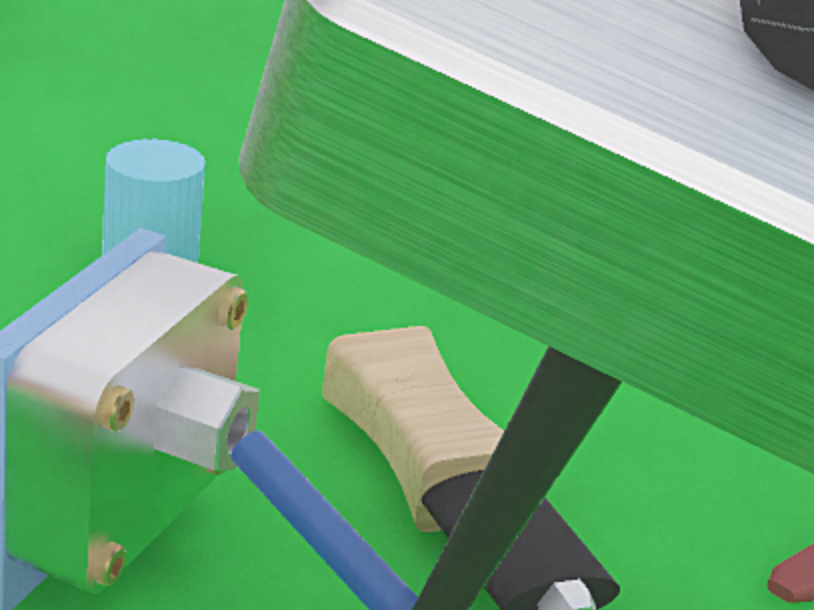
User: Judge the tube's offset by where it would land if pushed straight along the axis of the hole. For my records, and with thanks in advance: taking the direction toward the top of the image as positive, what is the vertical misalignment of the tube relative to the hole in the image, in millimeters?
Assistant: -2 mm
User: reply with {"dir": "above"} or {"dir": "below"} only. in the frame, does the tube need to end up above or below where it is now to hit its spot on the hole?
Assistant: {"dir": "above"}
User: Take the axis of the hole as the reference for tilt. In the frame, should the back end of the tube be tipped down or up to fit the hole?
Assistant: up
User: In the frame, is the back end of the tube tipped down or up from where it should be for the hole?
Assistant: down
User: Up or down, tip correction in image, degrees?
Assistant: Down 24°
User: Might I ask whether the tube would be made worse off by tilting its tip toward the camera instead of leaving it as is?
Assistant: No
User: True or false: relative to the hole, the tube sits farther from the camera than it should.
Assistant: False
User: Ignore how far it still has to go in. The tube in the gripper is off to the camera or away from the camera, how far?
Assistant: To the camera, 3 mm.
